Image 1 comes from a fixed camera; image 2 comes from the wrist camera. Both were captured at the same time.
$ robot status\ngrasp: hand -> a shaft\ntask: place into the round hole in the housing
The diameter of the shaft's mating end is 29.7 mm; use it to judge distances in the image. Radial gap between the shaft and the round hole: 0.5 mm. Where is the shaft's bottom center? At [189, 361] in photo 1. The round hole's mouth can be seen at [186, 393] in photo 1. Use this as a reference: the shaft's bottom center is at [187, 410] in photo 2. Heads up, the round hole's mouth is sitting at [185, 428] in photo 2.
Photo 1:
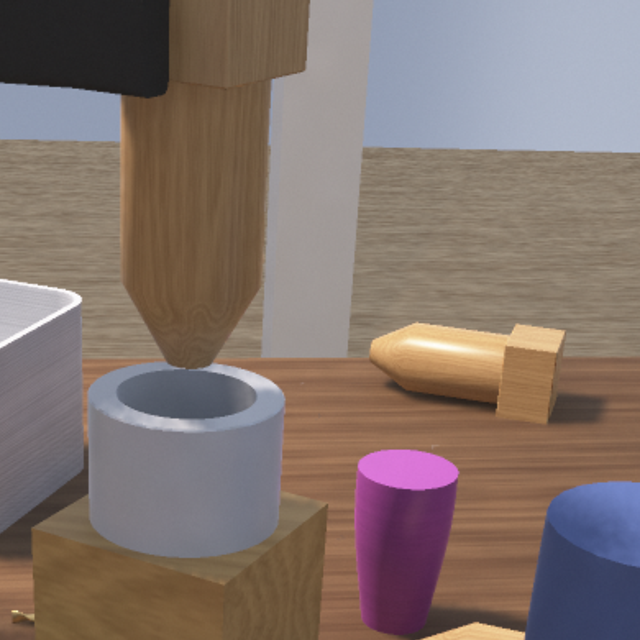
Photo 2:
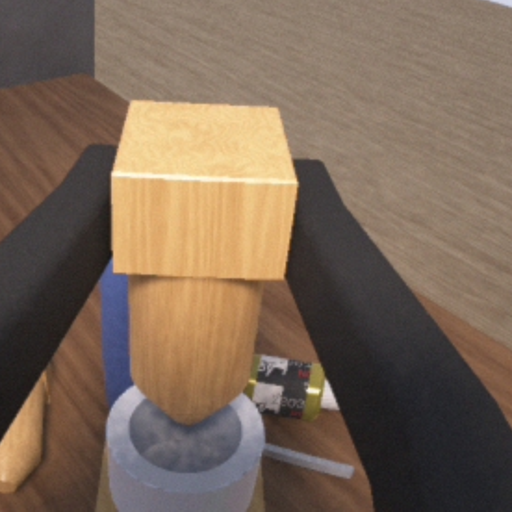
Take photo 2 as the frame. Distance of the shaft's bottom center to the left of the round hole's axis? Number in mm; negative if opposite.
-0.1
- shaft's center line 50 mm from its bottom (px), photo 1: [195, 122]
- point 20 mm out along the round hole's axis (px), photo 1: [188, 304]
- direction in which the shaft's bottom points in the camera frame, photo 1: [-0.06, 0.88, 0.46]
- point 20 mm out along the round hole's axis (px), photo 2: [189, 381]
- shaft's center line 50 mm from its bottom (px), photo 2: [196, 267]
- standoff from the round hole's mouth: 7.5 mm
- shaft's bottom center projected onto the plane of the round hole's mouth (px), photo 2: [186, 426]
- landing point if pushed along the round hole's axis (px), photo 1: [188, 393]
